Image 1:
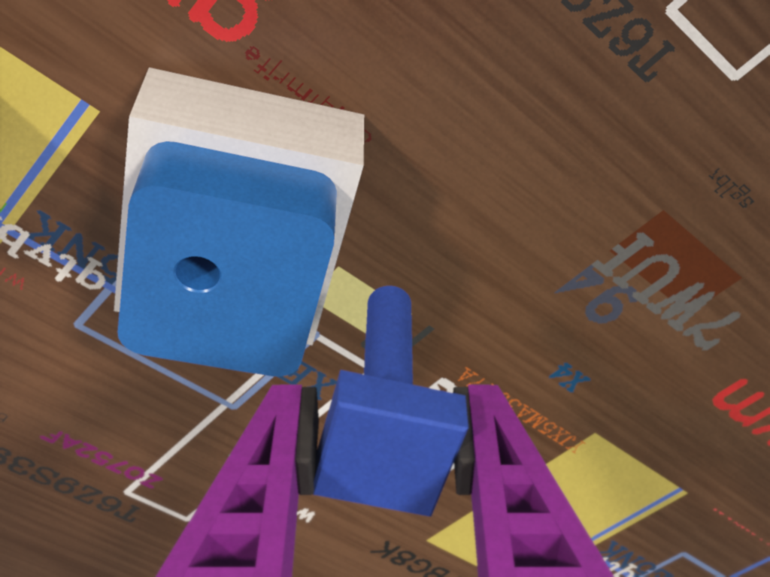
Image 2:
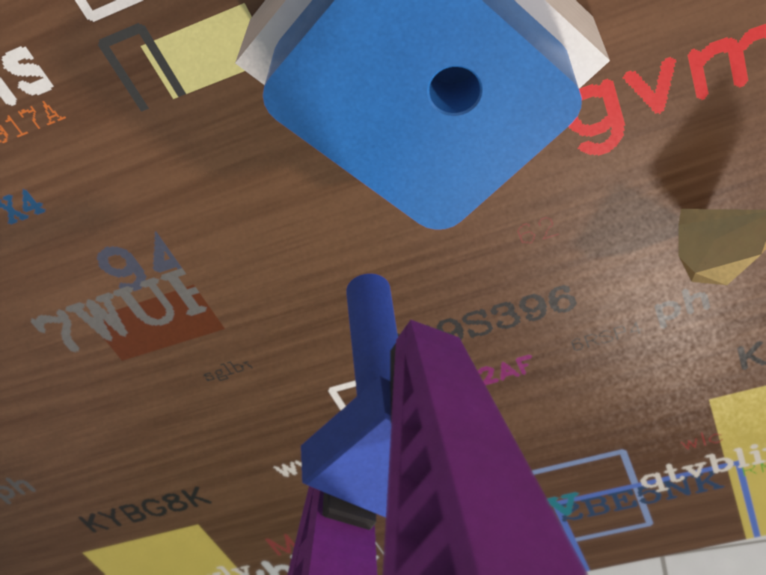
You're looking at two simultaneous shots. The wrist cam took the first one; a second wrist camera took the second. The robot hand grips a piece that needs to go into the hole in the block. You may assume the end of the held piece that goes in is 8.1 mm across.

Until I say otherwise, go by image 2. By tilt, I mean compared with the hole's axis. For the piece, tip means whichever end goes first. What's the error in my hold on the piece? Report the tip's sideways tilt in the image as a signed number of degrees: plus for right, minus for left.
-7.1°

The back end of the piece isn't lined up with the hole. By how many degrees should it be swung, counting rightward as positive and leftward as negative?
-7.1°

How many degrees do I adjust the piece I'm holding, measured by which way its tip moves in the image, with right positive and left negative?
7.1°

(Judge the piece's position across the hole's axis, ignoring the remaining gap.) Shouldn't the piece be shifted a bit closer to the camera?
Yes

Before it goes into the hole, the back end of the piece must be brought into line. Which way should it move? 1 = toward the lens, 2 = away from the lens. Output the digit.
1

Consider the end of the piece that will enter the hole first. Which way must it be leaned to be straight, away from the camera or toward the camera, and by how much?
Away from the camera, 2.1°

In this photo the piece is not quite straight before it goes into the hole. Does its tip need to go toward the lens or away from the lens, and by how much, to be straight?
Away from the lens, 2.1°

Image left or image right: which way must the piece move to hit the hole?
Image right

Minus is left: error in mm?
-15 mm

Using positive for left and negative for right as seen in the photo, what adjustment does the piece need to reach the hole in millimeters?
-15 mm
